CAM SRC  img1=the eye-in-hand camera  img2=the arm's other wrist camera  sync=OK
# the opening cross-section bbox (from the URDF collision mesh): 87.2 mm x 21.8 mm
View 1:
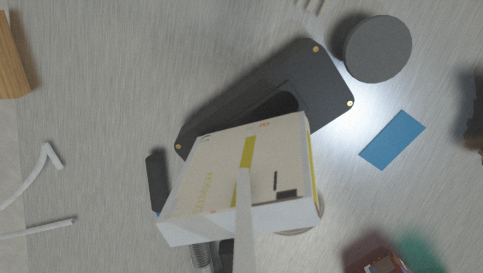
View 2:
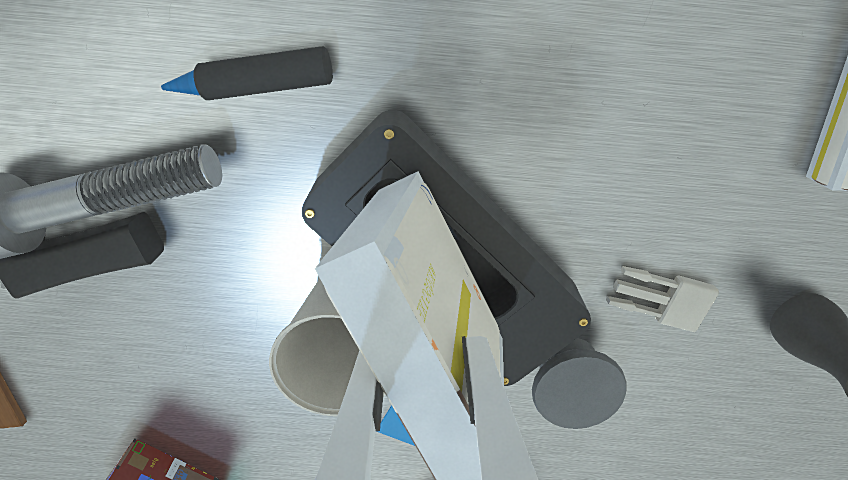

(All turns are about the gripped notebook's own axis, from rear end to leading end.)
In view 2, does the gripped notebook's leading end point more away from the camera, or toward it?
Away
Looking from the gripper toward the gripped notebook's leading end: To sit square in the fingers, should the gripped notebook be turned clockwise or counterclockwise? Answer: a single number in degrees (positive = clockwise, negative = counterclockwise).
21
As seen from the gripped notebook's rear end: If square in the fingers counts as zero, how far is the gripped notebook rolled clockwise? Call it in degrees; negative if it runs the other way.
-21
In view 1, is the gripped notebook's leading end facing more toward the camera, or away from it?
Away
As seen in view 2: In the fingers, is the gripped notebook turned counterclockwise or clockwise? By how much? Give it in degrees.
21 deg counterclockwise
